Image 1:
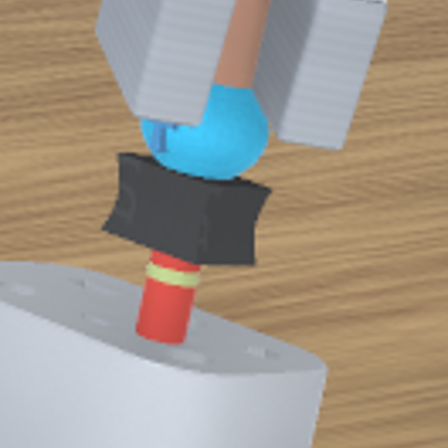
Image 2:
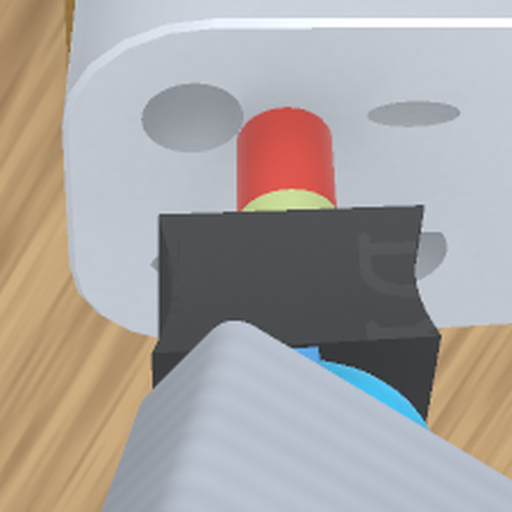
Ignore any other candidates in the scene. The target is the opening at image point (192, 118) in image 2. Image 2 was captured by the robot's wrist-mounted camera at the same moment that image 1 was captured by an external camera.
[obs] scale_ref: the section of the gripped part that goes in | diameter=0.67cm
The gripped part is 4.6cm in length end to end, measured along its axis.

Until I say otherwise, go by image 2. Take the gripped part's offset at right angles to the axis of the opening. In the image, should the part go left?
Yes

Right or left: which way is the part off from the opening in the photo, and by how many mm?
Right, 6 mm

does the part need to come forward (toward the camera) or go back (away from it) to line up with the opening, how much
forward, 2 mm

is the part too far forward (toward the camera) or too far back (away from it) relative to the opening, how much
too far back, 2 mm
